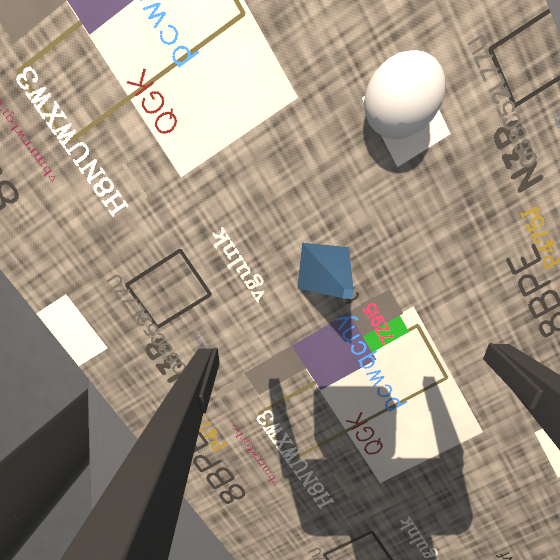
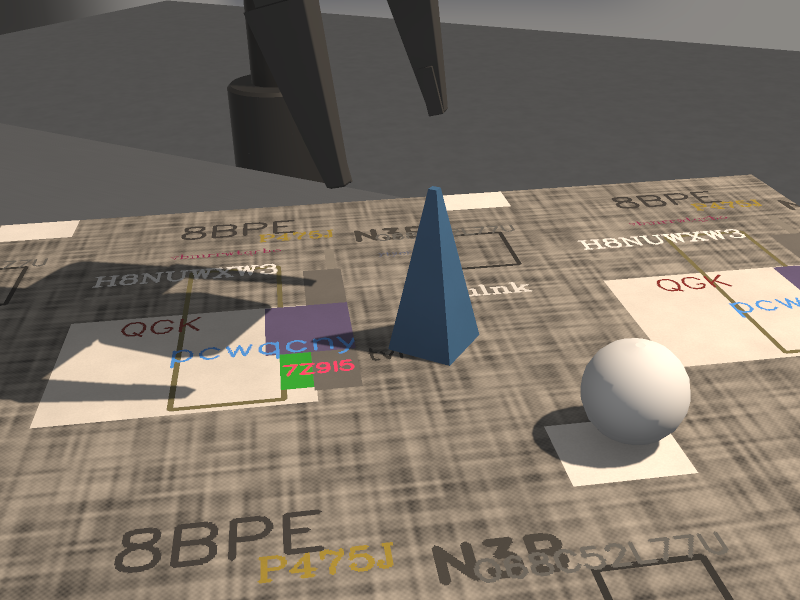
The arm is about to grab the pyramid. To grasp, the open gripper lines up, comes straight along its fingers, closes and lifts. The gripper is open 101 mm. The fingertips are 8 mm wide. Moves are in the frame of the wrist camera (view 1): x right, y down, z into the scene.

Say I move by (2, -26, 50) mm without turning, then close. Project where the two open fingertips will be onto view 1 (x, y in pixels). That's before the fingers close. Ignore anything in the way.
(241, 285) and (423, 282)

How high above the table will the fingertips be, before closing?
40 mm

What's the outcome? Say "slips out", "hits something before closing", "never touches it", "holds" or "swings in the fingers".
holds

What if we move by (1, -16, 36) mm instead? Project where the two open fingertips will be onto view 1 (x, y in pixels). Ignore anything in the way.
(236, 304) and (436, 301)

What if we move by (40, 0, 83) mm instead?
(304, 322) and (455, 320)
